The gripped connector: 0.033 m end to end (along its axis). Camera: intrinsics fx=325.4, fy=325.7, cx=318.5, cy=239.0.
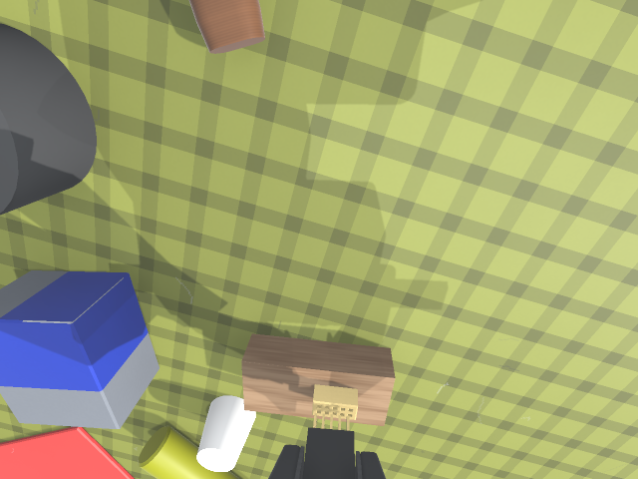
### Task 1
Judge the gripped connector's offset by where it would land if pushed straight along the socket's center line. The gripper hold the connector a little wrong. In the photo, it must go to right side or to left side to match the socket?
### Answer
Right side

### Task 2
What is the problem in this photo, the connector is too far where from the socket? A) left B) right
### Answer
A

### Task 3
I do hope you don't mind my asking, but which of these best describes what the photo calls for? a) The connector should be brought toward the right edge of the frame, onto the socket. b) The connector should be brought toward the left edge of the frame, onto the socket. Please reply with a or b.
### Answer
a
